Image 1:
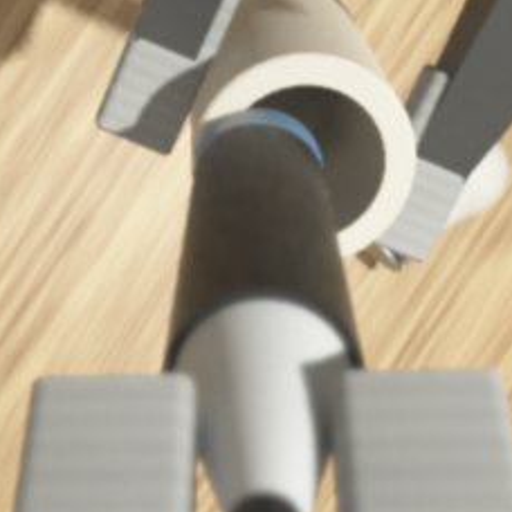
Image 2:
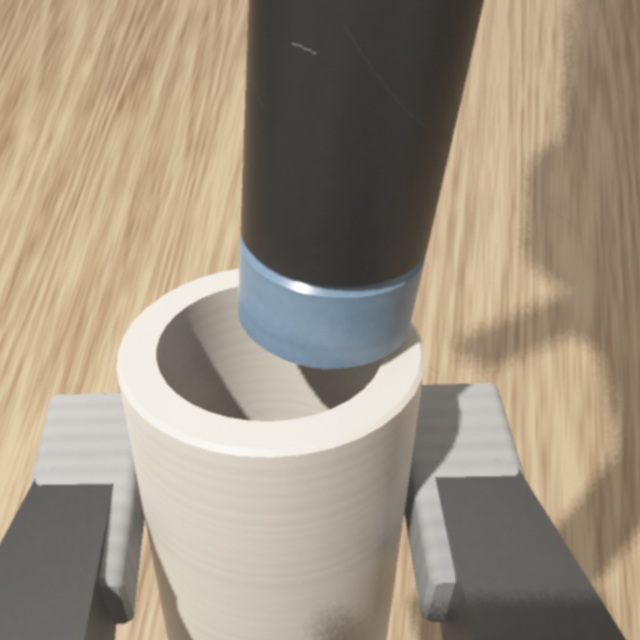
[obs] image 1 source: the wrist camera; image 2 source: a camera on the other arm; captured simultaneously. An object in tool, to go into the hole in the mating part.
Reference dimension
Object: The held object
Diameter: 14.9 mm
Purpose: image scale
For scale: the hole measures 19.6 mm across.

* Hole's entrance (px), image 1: (302, 165)
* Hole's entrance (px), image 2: (268, 344)
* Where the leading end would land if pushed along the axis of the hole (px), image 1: (257, 167)
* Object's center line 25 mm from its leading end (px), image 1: (259, 231)
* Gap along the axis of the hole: 1 mm
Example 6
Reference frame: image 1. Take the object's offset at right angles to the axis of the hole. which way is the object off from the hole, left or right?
left
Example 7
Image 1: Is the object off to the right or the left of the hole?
It's off to the left.
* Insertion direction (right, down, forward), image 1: [0.03, -0.42, 0.91]
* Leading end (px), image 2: (322, 320)
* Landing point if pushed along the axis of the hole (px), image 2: (322, 326)
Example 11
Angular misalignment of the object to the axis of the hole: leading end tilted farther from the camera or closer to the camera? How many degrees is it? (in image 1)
5° farther
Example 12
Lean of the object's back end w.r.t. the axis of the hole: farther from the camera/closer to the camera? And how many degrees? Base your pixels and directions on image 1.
5° closer
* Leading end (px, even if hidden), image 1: (258, 169)
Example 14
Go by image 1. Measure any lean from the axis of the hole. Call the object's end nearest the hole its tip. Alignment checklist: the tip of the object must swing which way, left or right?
left
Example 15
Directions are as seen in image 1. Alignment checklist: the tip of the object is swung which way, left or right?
right
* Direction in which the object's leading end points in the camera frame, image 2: [-0.01, 0.73, 0.69]
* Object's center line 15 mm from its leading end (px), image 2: (342, 162)
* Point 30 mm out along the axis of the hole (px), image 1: (329, 263)
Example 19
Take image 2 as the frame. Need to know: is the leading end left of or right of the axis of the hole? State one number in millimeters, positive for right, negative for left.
+5
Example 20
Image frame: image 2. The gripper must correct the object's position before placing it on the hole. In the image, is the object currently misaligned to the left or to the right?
To the right
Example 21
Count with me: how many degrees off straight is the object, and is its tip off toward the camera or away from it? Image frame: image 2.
3 degrees, away from the camera.
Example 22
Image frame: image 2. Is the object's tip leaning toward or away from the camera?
It's leaning away from the camera.
